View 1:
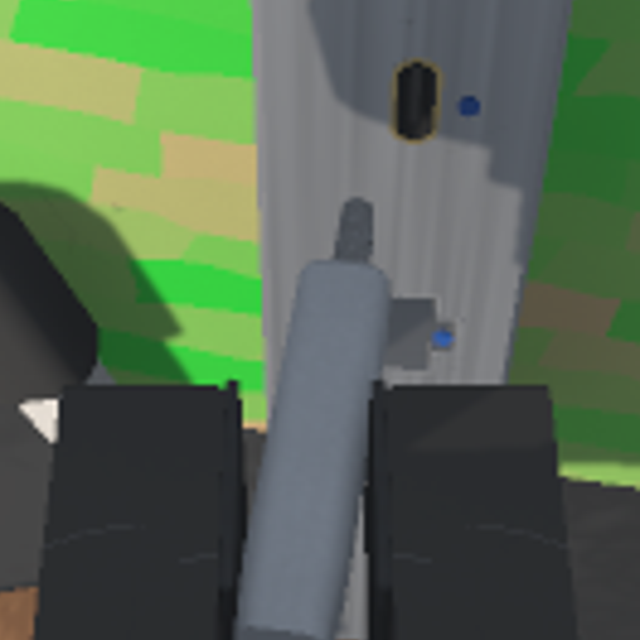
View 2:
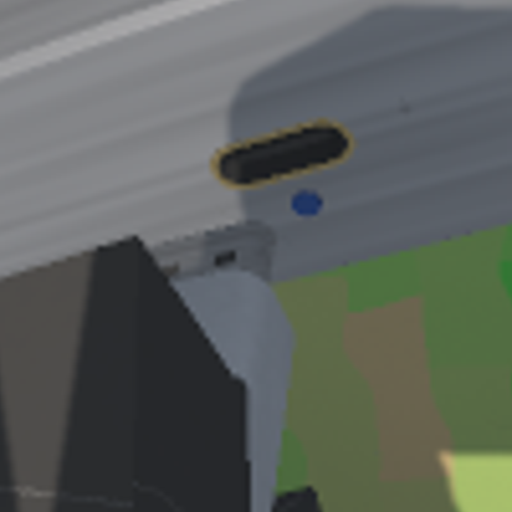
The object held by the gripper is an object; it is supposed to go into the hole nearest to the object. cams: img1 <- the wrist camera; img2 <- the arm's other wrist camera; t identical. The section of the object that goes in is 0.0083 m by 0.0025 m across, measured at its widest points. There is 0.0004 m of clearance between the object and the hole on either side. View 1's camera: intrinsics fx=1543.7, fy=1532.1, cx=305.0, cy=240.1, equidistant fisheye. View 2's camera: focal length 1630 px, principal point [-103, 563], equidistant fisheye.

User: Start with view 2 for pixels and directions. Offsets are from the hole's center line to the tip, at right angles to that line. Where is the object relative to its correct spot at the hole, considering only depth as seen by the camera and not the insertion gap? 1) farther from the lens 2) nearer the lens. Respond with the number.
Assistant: 2
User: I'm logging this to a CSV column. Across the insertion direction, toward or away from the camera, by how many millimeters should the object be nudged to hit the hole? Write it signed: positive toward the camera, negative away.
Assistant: -2.7
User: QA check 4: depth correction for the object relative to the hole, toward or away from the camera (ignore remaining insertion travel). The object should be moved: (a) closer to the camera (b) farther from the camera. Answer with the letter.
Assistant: b
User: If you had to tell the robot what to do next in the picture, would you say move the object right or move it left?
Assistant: I'd say move it right.
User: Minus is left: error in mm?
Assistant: -4.3 mm
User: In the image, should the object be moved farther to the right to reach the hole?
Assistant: Yes
